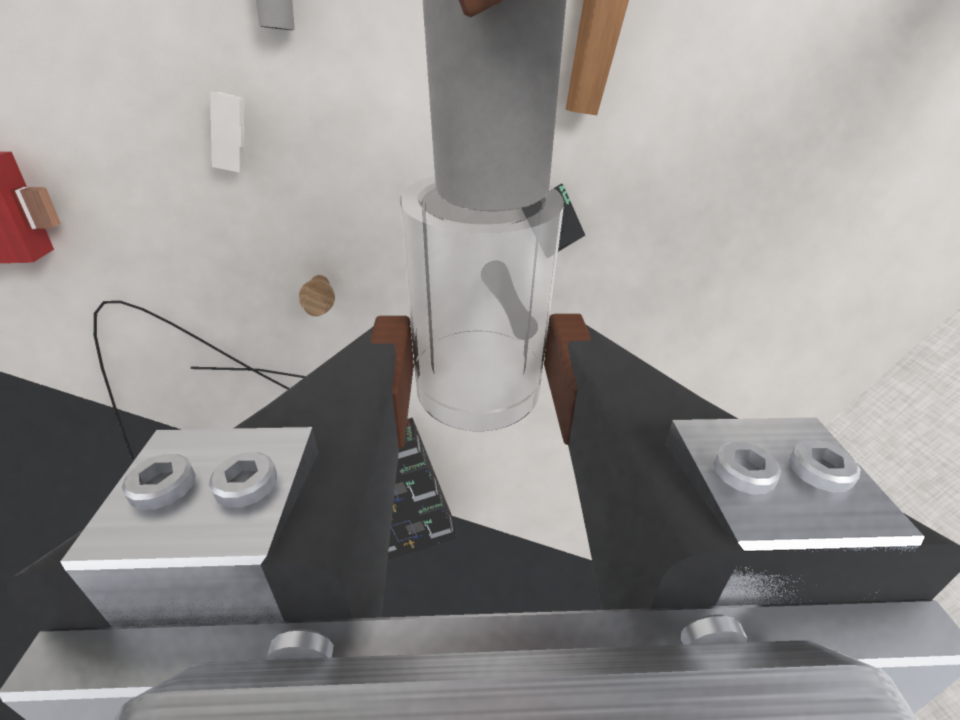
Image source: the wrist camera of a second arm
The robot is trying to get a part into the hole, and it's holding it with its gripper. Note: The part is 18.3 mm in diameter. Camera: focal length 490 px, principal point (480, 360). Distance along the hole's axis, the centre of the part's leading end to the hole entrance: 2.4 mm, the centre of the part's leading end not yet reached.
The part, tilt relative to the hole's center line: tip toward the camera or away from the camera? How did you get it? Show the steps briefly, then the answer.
If it were straight, the part would be seen about 70° from end-on
It's seen about 67° from end-on
Its rear end leans 70 - 67 = 3° toward the camera, so its tip points away from the camera
=> Away
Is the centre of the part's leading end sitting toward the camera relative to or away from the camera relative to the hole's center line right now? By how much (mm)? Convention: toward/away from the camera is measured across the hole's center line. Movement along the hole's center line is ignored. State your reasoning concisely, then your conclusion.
Tip at (492, 187), hole at (481, 197)
Gap along the axis ≈ 2.4 mm
Pushed straight in, it lands at (491, 202)
Its miss has a component of 3.9 px toward the camera
Scale that way ≈ 2.27 px/mm
Offset = 3.9 / 2.27 = 1.7 mm
=> Toward, 1.7 mm
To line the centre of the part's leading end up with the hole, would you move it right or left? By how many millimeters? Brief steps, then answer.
Tip at (492, 187), hole at (481, 197)
Gap along the axis ≈ 2.4 mm
Pushed straight in, it lands at (491, 202)
Its miss has a component of 10.1 px right
Scale that way ≈ 6.02 px/mm
Offset = 10.1 / 6.02 = 1.7 mm
=> Left, 1.7 mm
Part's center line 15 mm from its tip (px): (493, 83)
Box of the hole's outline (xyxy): [421, 177, 542, 222]
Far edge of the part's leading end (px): (492, 165)
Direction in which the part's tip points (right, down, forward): [0.01, 0.74, 0.68]
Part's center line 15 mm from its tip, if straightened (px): (495, 82)
